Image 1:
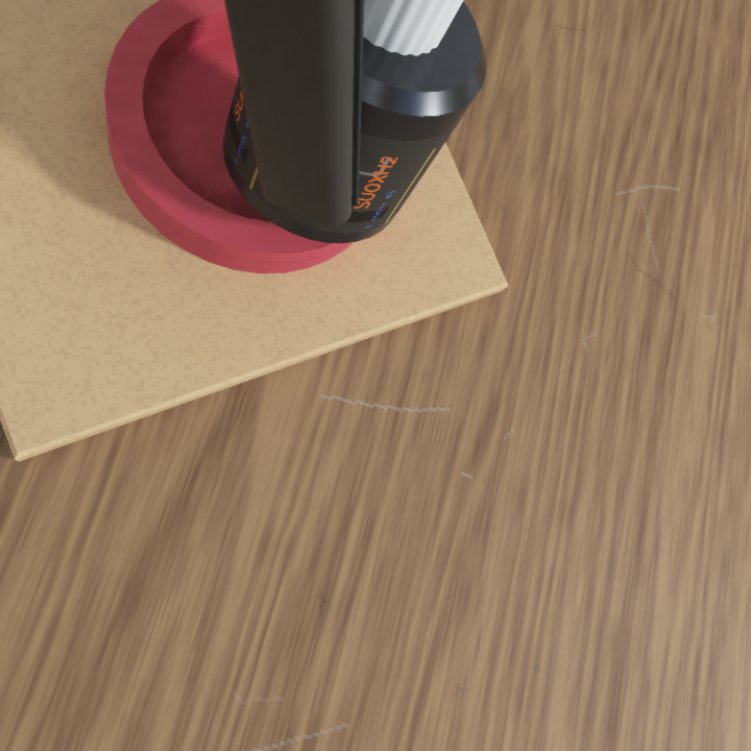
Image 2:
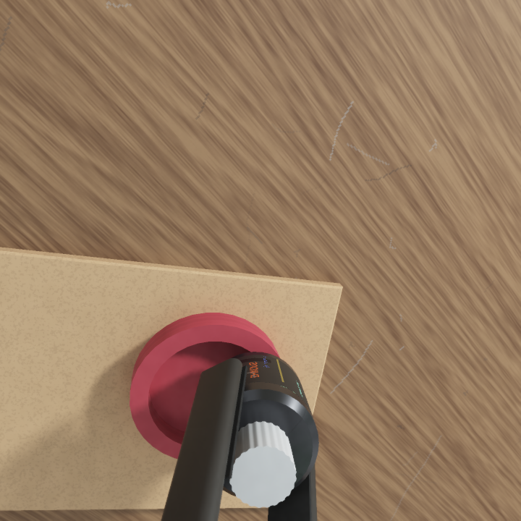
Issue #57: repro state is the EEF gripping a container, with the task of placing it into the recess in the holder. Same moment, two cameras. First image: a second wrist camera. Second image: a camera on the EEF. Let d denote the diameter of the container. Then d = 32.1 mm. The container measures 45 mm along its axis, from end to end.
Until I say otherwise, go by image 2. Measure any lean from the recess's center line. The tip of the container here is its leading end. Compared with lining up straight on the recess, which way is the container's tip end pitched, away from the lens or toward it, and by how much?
Away from the lens, 11°
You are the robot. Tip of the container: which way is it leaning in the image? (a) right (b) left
a
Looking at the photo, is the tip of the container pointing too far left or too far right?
It's pointing too far right.
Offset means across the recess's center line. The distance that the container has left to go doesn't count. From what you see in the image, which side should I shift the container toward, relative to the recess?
The left
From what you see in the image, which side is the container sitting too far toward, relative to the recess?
The right
